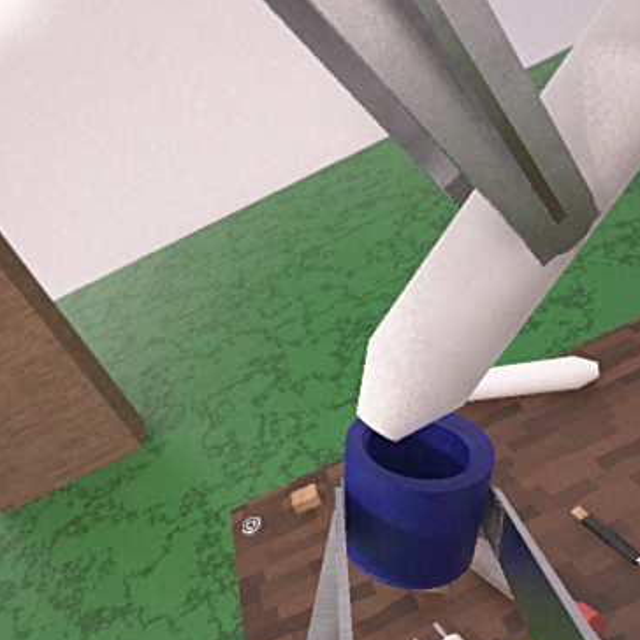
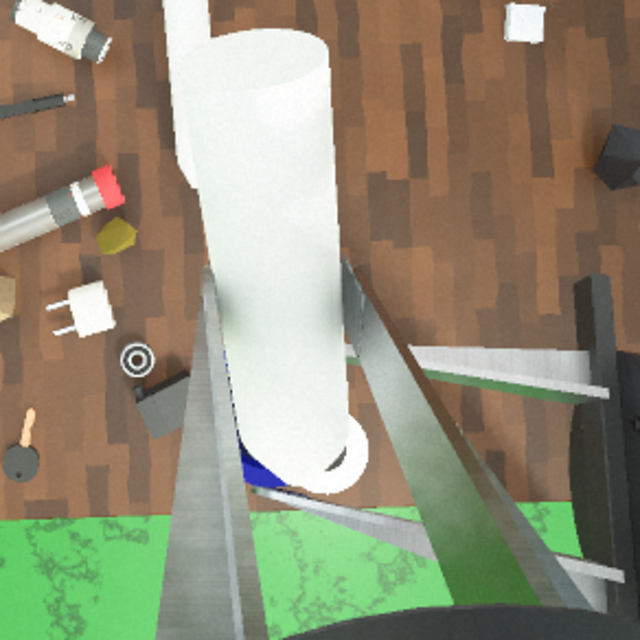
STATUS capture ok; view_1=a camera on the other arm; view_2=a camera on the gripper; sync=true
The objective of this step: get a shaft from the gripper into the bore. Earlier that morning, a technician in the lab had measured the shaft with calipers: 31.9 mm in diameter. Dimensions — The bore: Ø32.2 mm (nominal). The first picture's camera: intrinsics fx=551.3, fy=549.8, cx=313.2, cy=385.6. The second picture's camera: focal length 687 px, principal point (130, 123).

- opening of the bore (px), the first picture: (419, 442)
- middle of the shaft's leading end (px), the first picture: (376, 426)
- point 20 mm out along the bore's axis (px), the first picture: (426, 388)
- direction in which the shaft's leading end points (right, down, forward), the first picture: [-0.56, 0.81, 0.16]
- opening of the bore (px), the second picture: (265, 408)
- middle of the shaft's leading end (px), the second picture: (297, 464)
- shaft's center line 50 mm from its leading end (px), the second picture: (283, 346)
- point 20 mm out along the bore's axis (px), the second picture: (274, 404)
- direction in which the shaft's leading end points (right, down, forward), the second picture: [0.18, 0.87, 0.46]
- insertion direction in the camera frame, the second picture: [0.03, 0.43, 0.90]
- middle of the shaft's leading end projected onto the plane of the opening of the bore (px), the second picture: (289, 464)
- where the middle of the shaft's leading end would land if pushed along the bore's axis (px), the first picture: (374, 460)

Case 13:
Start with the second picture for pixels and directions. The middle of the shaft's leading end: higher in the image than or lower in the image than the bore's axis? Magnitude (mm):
lower, 16.5 mm

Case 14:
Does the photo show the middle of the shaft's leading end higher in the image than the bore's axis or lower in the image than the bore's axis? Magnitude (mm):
lower, 16.5 mm

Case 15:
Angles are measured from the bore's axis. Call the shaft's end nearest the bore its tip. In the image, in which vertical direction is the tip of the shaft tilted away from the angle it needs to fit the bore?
Down

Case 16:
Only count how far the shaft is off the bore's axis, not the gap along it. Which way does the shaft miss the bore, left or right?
right

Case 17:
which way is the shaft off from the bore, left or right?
right

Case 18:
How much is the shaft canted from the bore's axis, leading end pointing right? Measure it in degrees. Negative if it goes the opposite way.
+9

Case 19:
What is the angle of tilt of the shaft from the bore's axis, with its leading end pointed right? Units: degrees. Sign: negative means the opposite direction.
+9

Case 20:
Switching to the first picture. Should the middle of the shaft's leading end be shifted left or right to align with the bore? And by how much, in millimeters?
right, 13.0 mm
